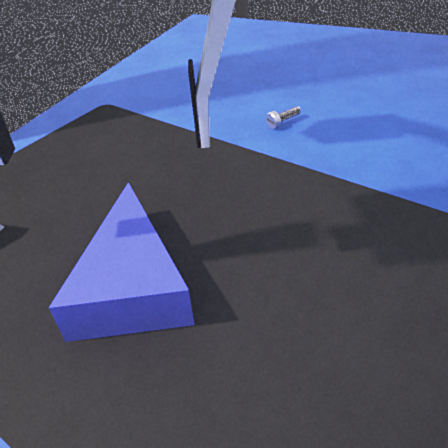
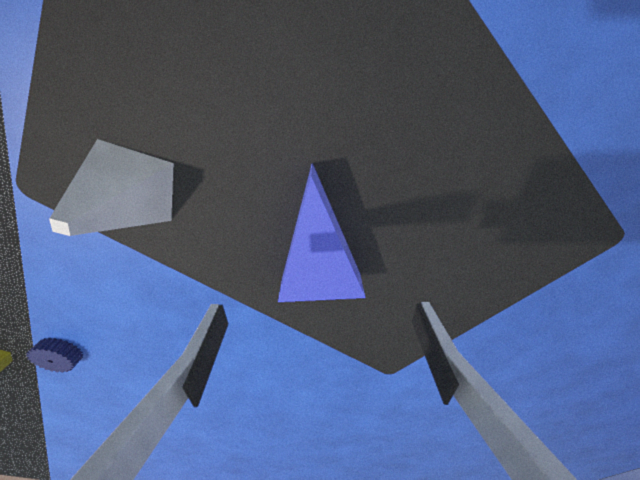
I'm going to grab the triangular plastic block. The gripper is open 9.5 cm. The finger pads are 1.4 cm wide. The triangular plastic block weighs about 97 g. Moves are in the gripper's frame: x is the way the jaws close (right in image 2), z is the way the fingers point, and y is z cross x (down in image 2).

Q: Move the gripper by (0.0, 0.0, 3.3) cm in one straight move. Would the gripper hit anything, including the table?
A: No.
